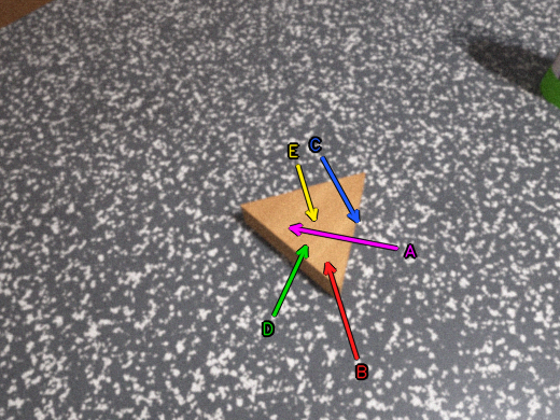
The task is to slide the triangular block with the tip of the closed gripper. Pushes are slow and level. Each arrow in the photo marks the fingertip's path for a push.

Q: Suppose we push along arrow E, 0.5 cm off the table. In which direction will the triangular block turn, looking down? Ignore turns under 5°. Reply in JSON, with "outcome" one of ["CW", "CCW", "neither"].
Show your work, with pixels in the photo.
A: The push goes from (298, 165) to (314, 219).
In the photo, it goes mostly down.
The center of mass is at (315, 226).
The push's line passes through the center of mass.
Pushing down, through the center of mass, slides it with almost no turn.
Answer: {"outcome": "neither"}
